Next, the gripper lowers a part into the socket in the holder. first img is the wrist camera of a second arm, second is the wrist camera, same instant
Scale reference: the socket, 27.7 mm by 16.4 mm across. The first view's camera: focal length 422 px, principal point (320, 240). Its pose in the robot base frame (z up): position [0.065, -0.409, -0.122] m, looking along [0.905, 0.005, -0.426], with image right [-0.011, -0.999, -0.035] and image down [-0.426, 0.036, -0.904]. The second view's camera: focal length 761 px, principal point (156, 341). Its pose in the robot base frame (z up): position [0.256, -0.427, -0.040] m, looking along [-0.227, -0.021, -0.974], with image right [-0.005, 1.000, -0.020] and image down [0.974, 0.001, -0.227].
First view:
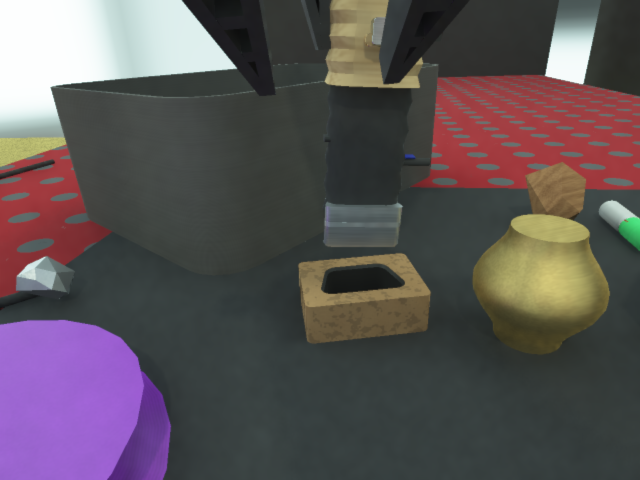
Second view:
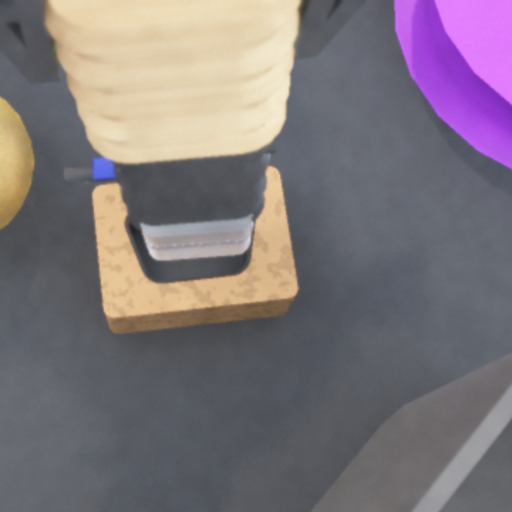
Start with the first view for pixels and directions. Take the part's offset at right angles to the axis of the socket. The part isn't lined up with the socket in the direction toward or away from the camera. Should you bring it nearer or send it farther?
Nearer
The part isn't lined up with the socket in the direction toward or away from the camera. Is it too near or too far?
Too far
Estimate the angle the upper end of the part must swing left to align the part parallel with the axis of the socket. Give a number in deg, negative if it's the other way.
4
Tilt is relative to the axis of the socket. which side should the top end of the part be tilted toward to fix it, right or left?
left
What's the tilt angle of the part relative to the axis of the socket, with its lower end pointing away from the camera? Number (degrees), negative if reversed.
-1
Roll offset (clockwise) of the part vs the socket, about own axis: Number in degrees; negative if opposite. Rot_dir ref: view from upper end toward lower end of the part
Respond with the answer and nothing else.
3
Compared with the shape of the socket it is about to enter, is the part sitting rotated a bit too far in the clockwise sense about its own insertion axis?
Yes
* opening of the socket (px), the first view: (360, 277)
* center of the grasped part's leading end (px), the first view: (358, 238)
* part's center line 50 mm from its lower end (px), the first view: (370, 87)
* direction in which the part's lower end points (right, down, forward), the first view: [-0.04, 0.91, 0.42]
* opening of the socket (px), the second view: (193, 240)
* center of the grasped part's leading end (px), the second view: (197, 226)
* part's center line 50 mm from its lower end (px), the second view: (183, 93)
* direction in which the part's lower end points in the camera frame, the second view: [0.09, 0.22, 0.97]
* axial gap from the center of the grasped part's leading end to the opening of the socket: 14.3 mm
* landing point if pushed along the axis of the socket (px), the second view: (195, 250)
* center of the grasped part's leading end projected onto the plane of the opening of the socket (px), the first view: (358, 274)
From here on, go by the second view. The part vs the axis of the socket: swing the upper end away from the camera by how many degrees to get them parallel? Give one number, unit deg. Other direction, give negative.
1
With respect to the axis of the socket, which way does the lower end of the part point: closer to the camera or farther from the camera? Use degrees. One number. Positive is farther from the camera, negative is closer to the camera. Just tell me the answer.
1
